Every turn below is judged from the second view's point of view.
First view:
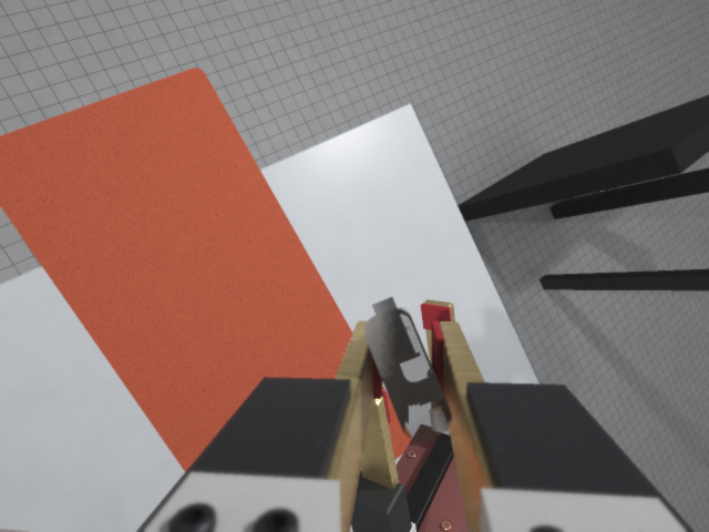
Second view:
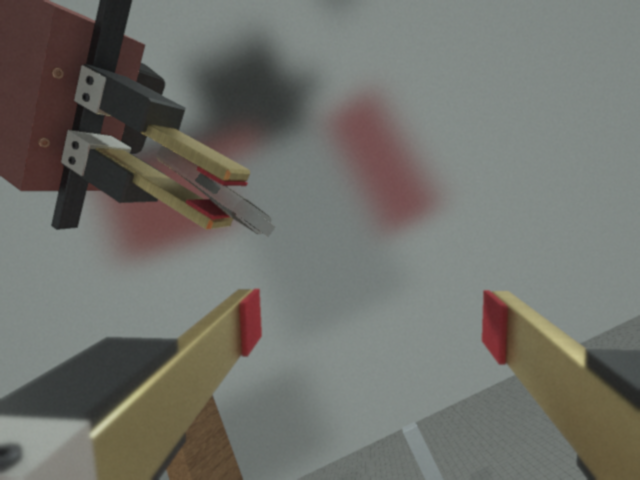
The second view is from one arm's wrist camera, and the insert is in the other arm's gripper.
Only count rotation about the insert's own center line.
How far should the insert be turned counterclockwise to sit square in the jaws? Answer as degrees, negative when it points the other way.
22
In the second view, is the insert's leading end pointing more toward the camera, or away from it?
Toward
